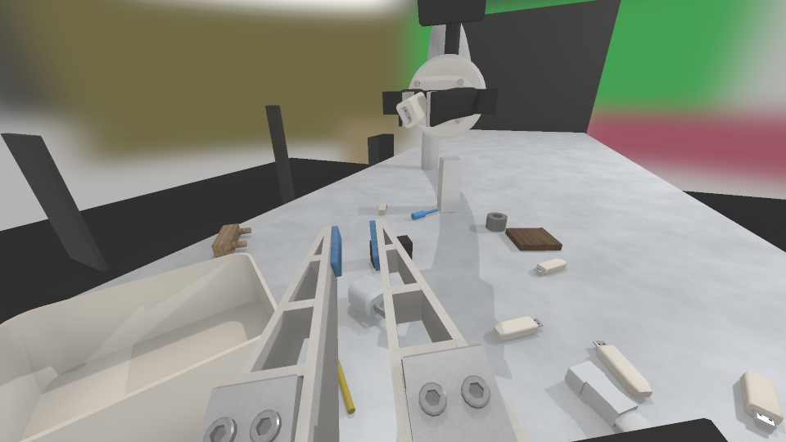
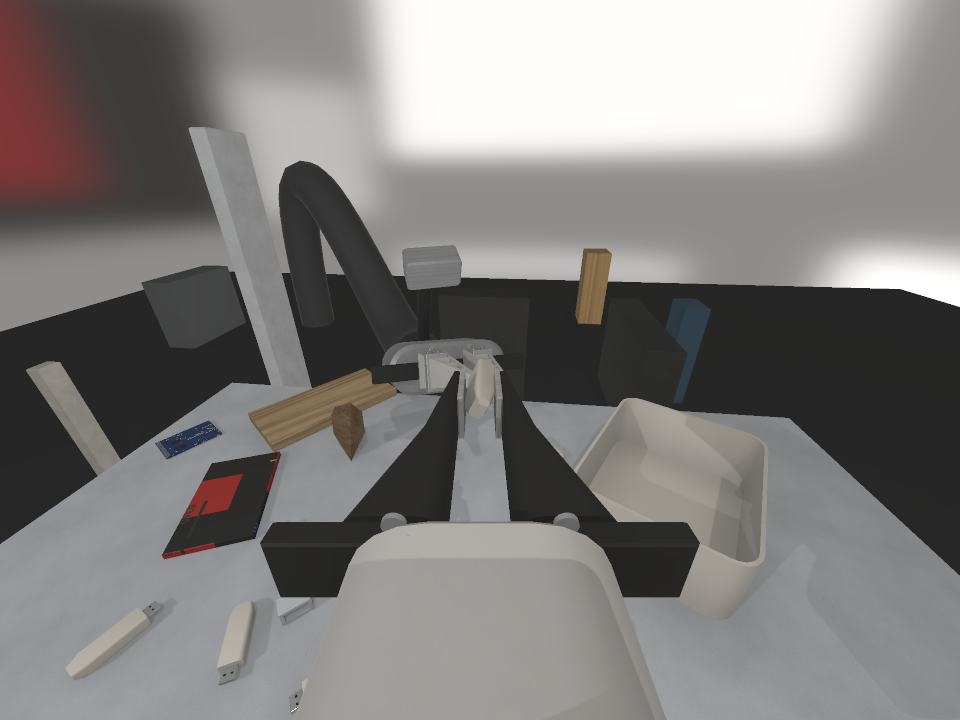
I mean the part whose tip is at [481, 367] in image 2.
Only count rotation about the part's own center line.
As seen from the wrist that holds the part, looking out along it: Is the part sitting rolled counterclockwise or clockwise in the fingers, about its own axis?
clockwise

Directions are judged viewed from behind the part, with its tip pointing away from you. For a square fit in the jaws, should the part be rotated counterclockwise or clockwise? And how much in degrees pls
26° counterclockwise

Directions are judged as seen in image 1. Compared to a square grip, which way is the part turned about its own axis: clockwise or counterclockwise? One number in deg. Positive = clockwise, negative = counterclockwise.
-26
